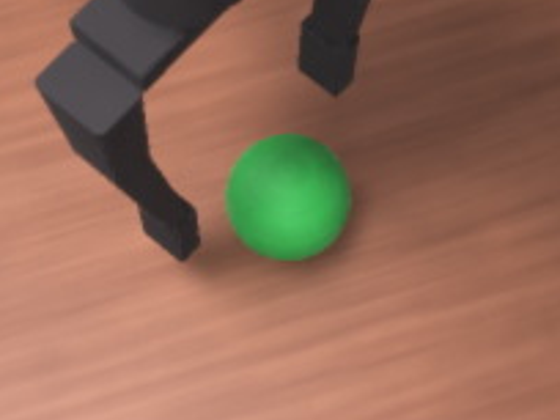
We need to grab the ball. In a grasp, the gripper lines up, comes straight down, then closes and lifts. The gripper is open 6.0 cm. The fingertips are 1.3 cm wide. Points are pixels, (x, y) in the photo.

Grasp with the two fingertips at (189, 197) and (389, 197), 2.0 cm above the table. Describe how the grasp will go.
It's held firmly, and lifts cleanly.
